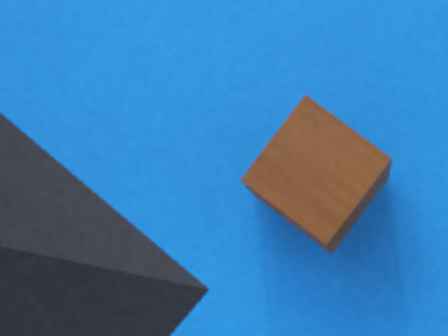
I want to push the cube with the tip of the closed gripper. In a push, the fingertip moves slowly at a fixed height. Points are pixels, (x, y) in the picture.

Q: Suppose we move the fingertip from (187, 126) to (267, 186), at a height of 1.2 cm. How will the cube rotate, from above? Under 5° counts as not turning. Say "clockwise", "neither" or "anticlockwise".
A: anticlockwise
